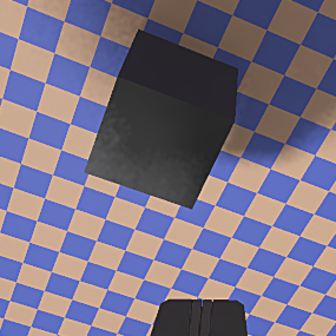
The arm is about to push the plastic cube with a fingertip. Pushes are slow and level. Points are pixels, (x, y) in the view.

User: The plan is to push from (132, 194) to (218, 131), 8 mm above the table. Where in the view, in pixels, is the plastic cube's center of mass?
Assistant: (164, 117)

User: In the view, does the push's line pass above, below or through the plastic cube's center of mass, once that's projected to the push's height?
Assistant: Below it

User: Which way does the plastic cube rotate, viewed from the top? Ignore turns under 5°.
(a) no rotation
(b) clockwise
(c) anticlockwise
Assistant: c
